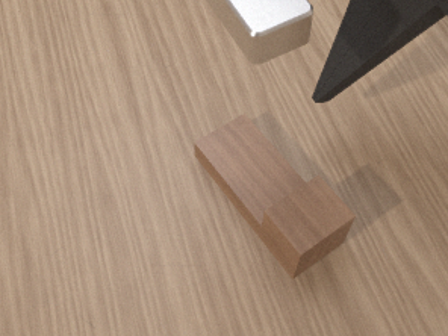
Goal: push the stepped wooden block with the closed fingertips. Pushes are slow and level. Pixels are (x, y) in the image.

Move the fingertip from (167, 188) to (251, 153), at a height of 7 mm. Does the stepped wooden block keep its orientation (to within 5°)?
No.
